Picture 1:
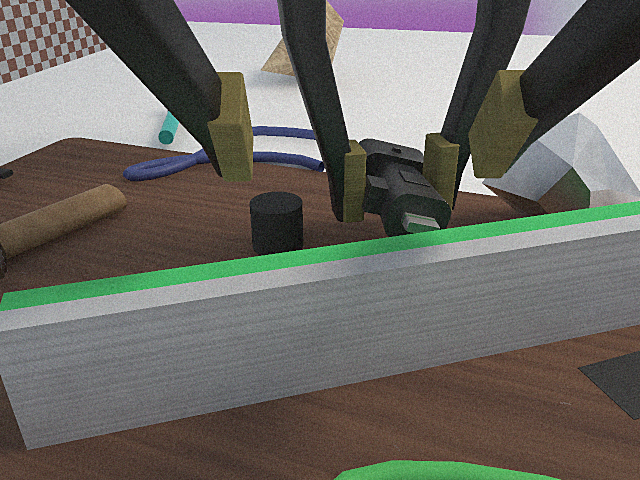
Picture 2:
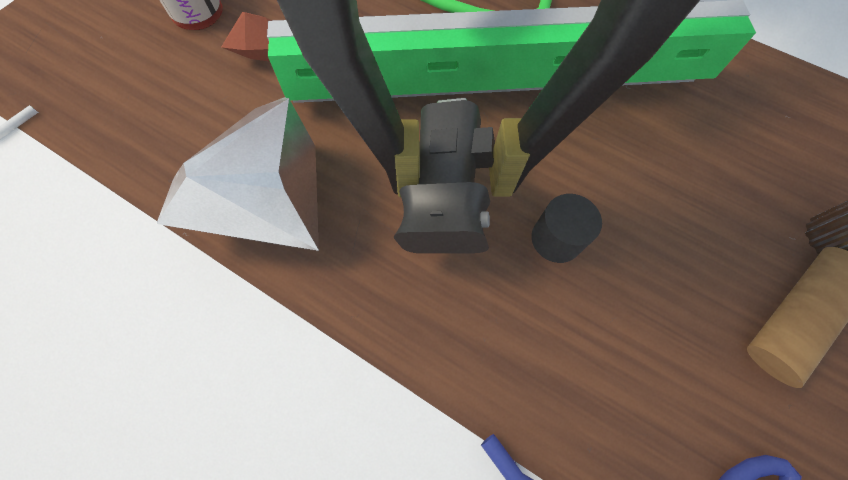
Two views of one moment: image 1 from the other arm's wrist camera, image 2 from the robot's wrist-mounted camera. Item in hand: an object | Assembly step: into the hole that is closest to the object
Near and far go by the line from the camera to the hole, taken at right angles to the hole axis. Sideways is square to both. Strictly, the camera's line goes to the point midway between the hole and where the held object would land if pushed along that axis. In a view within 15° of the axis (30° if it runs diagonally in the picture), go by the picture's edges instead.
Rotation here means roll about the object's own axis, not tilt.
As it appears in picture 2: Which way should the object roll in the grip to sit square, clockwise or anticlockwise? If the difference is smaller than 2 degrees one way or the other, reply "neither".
Clockwise
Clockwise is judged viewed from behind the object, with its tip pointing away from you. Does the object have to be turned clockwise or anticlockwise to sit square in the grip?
Clockwise
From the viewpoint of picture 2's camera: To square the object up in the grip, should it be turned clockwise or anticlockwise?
Clockwise
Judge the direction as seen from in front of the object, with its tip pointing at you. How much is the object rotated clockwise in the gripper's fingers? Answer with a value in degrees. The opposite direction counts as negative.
16
